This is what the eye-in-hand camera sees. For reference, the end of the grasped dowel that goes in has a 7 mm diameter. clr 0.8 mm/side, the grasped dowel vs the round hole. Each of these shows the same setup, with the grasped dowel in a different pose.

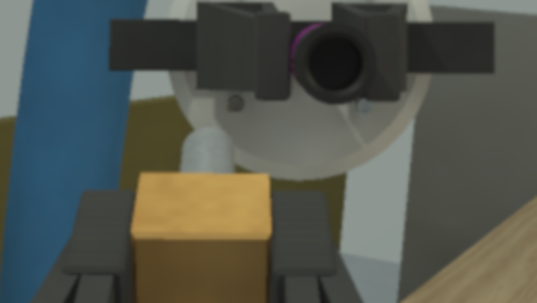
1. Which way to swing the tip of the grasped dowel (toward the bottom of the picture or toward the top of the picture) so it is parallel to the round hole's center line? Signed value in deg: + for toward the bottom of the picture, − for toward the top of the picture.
+21

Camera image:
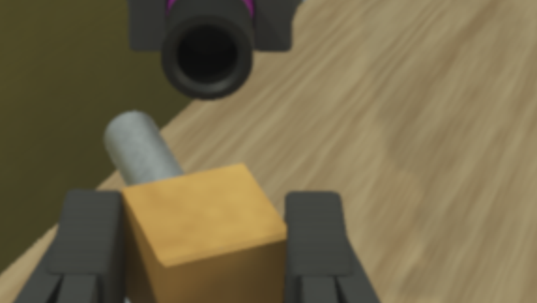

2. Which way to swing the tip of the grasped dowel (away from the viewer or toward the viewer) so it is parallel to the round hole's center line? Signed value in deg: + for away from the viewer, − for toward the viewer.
+6

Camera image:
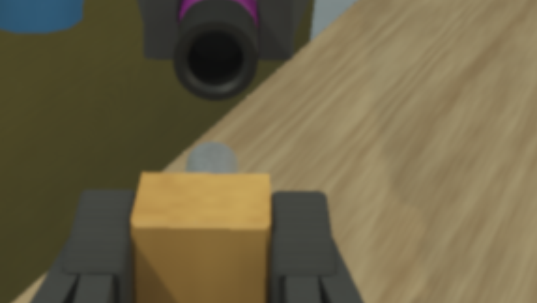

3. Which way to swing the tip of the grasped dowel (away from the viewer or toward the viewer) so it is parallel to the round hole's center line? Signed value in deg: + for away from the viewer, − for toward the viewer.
-3

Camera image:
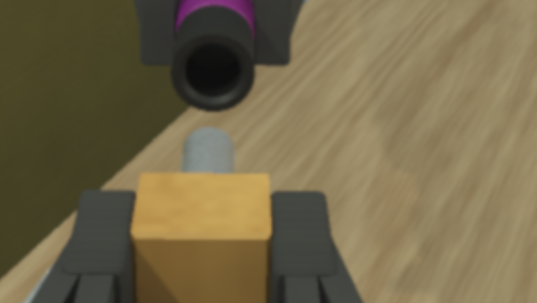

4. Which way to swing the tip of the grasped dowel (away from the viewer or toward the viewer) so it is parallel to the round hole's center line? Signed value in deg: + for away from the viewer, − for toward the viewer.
0

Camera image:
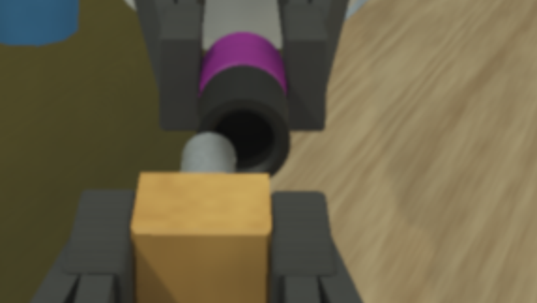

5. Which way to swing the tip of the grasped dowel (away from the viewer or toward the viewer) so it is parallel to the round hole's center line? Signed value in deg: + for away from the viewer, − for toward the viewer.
0

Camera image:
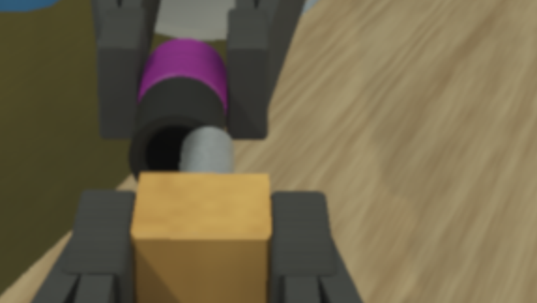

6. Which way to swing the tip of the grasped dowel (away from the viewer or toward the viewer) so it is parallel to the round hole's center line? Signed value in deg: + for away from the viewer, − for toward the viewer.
0

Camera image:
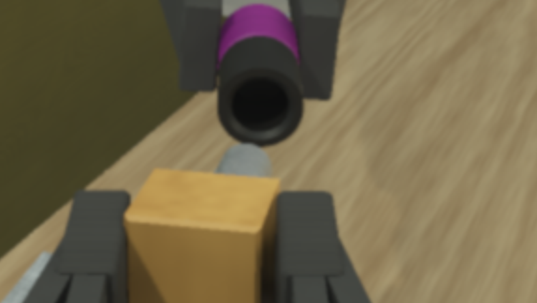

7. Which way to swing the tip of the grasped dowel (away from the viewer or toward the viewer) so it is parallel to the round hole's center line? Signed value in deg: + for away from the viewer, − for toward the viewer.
-6
